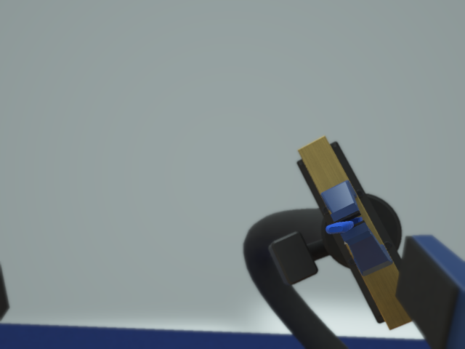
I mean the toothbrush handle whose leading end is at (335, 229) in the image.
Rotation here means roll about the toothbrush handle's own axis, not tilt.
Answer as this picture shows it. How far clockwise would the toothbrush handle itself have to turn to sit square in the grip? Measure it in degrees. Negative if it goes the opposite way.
-19

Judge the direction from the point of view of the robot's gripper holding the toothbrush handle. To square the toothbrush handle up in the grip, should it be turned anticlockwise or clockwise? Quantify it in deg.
Clockwise, 19 degrees

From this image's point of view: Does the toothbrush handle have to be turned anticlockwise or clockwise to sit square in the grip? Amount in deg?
Anticlockwise, 19 degrees

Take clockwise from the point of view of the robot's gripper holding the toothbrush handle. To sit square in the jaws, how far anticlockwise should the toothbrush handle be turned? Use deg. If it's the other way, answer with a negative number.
-19

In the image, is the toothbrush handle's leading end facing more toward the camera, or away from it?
Toward
